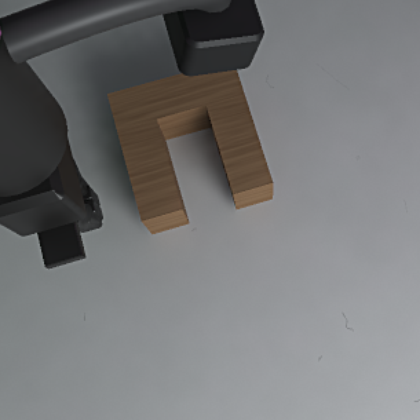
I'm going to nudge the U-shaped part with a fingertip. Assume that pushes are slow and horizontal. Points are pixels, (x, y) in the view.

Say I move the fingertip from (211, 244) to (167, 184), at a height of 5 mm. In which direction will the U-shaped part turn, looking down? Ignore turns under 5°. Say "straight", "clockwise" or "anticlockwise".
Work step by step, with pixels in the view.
In the view, it goes mostly up.
The center of mass is at (190, 141). Projected to the push's height, it's at (192, 148).
The push's line passes left of the center of mass.
Pushing up, left of the center of mass, turns it clockwise.
Answer: clockwise
